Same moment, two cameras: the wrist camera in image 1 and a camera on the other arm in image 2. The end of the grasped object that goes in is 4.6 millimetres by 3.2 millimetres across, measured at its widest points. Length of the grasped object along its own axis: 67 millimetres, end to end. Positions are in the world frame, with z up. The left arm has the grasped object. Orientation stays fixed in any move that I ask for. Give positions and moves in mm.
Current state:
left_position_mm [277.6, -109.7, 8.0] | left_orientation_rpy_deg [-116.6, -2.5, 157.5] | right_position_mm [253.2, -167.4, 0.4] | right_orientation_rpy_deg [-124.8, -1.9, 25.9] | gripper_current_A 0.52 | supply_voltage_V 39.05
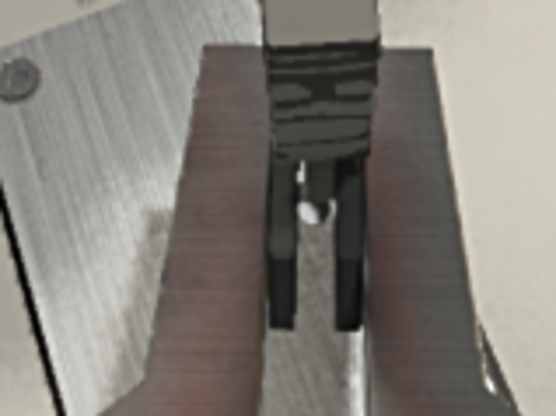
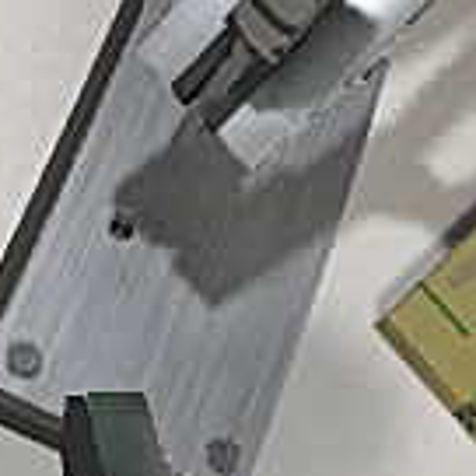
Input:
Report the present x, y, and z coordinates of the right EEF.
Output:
[253.2, -167.4, 0.4]

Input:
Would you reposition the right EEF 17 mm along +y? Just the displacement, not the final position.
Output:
[0.0, 17.0, 0.0]
